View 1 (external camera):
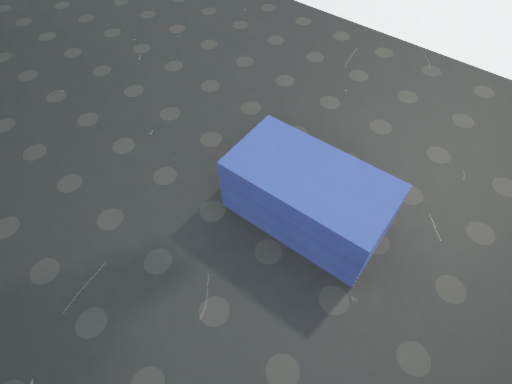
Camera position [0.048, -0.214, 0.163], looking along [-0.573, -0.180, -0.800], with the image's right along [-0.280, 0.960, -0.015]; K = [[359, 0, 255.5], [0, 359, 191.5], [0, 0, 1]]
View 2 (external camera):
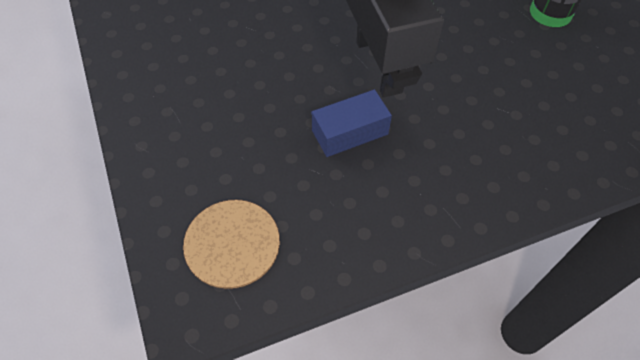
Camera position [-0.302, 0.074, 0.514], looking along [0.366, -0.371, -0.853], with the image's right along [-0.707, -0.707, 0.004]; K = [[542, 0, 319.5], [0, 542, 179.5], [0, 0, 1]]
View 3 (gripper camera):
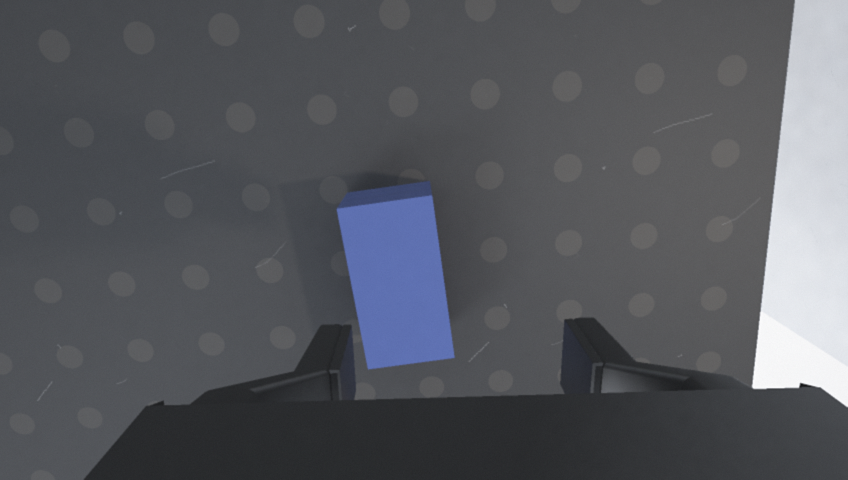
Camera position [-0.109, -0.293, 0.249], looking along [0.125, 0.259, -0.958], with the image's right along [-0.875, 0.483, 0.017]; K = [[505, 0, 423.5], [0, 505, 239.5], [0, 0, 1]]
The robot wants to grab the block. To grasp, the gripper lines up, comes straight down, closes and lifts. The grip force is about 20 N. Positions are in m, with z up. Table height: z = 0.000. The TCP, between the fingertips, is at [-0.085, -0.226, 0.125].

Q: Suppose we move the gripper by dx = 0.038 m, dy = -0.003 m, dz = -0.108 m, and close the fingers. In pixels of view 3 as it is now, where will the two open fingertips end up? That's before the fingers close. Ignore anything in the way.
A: [309, 273] and [426, 270]

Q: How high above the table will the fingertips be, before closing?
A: 0.017 m

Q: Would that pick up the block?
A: No.
